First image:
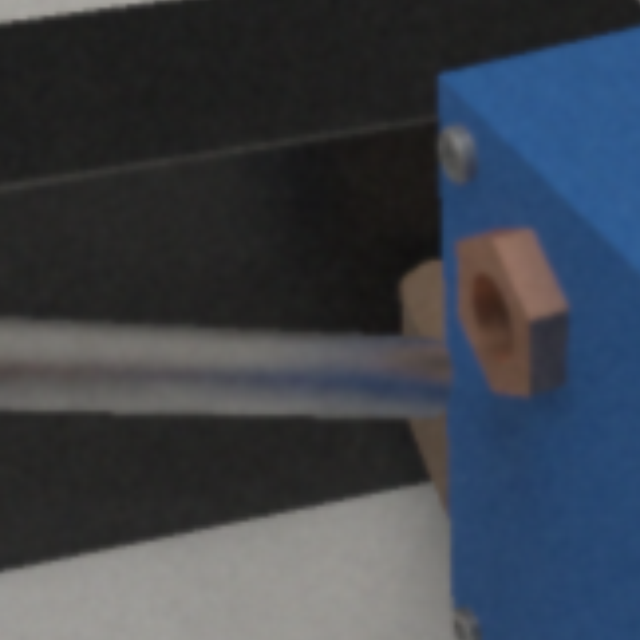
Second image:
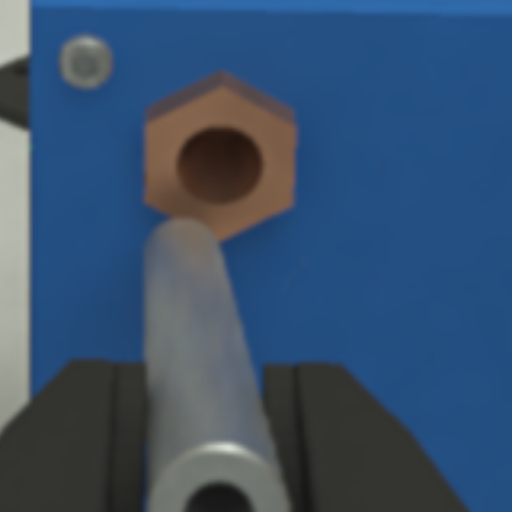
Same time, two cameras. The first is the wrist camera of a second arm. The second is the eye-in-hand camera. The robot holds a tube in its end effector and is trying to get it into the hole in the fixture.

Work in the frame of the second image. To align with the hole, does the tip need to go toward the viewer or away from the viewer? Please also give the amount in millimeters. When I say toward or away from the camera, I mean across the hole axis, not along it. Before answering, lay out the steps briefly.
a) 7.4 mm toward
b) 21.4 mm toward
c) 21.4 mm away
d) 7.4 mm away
The second image: tip at (182, 257), hole at (219, 165)
The first image: tip at (431, 378), hole at (492, 317)
Let g be the gap along the axis, d the offset away from the second image's camera, and s the offset to the right in the second image
s ≈ -4.0 mm
In the second image it looks 8.6 mm out along the axis: 0.45 g + 0.89 d + 0.02 s = 8.6
In the first image it looks 7.1 mm out along the axis: 0.93 g + 0.21 d - 0.31 s = 7.1
Solving: g = 4.6 mm, d = 7.4 mm
Answer: a
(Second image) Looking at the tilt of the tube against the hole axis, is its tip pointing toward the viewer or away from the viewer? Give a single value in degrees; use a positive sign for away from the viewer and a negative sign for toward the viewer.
20
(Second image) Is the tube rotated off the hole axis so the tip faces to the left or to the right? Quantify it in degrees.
left, 2 degrees
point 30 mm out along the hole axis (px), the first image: (183, 407)
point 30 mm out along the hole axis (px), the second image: (228, 326)
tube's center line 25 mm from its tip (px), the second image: (188, 302)
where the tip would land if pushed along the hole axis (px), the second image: (181, 234)
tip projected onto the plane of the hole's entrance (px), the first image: (476, 365)
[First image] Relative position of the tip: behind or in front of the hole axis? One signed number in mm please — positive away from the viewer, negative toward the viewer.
7.5
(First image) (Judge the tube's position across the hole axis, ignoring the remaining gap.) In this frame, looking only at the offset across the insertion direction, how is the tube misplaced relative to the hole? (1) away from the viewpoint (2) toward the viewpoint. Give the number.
1
